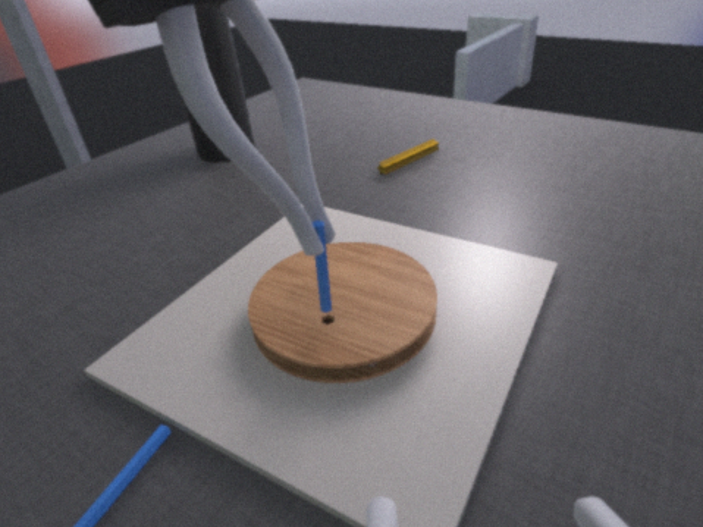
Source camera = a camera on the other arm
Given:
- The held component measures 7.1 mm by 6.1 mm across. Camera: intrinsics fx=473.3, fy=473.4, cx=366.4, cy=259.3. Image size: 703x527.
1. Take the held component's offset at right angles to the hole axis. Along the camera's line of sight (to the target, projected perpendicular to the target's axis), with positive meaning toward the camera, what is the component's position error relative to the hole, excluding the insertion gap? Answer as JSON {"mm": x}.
{"mm": 4.8}
